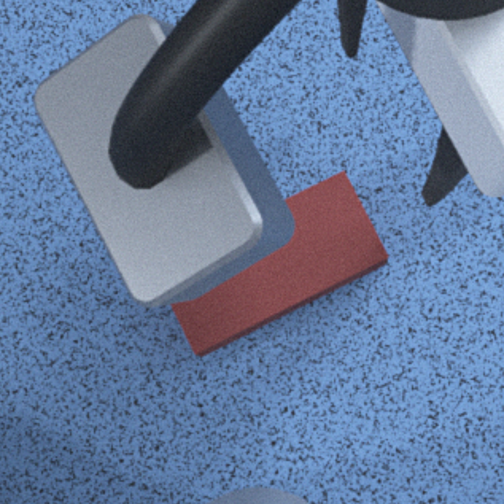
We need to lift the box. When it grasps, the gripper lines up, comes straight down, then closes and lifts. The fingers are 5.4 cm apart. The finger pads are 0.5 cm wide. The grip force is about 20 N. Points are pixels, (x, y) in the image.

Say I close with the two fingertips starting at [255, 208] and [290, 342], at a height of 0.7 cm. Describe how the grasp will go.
It's held firmly, and lifts cleanly.
